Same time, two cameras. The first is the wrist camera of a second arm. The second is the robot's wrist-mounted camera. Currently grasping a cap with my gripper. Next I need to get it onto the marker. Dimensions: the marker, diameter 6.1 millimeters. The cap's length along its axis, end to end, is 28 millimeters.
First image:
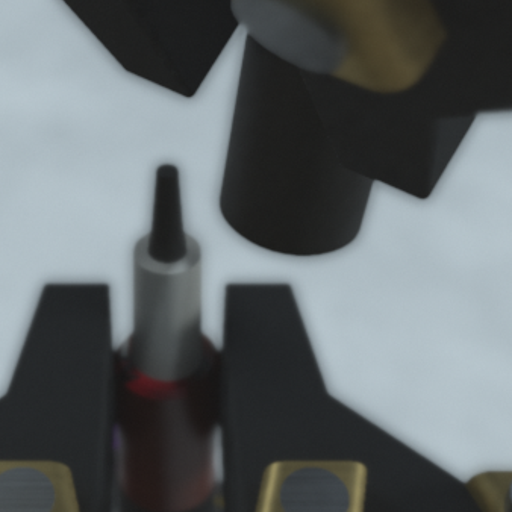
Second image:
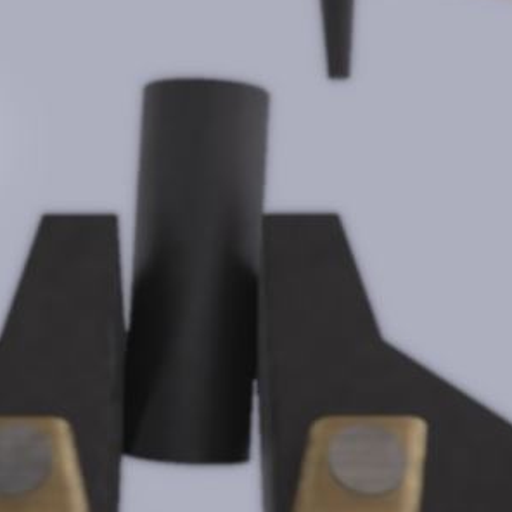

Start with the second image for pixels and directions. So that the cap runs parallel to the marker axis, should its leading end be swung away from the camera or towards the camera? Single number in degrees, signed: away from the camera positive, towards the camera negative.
5
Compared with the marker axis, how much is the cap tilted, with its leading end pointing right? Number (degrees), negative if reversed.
4
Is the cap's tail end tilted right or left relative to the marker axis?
Left
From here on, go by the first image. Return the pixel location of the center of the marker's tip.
(167, 169)
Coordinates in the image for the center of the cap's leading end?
(289, 213)
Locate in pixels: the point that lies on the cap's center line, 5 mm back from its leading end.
(302, 152)
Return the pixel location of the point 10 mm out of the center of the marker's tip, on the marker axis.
(167, 49)
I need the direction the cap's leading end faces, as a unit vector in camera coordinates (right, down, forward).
[-0.10, 0.76, 0.64]
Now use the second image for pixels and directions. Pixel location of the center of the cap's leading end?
(206, 88)
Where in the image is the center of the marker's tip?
(338, 77)
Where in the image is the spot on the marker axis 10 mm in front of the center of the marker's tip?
(341, 205)
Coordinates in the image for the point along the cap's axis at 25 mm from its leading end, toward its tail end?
(187, 413)
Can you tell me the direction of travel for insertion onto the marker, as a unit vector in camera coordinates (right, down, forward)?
[0.00, -0.99, 0.17]
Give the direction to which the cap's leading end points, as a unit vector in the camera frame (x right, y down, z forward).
[0.06, -1.00, 0.08]
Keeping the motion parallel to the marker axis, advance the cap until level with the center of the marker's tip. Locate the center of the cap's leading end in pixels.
(206, 80)
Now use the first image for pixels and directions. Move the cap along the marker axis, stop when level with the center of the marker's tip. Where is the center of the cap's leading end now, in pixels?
(288, 220)
